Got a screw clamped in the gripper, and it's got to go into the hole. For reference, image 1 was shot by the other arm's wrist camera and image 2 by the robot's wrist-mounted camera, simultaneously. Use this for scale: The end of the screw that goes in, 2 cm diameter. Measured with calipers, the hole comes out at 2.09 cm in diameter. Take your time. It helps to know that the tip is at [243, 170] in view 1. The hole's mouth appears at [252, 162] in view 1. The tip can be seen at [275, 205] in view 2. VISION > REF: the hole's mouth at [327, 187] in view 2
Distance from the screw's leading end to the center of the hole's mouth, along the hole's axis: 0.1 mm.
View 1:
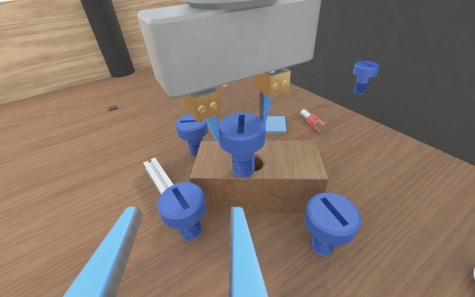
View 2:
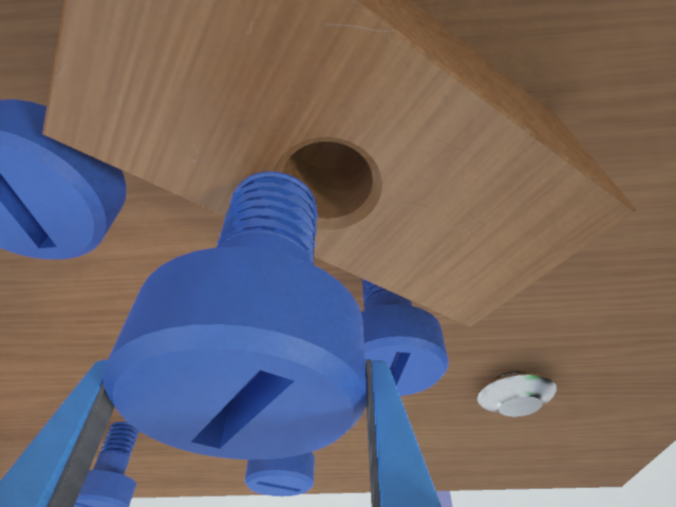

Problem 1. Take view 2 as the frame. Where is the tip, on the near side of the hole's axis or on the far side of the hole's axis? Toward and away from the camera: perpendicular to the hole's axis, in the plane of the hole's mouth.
Far side
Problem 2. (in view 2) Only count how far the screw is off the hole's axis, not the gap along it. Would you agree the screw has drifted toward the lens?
No
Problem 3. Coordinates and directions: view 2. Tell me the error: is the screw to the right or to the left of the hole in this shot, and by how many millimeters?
To the left, 11.3 millimeters
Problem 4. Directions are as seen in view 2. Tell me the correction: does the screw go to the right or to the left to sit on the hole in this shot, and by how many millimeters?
To the right, 11.3 millimeters
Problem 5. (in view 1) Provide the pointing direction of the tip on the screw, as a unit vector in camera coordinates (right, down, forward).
[0.06, 0.77, 0.63]
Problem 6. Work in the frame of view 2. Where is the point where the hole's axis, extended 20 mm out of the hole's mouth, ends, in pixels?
[324, 247]
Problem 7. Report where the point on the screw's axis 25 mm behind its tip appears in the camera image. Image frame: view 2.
[260, 285]
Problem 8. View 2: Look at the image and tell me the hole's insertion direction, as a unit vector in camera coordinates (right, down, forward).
[0.00, -0.69, 0.73]
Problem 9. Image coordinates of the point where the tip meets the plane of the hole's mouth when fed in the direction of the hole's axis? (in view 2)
[275, 205]
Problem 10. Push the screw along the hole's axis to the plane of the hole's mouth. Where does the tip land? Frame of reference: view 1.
[243, 170]
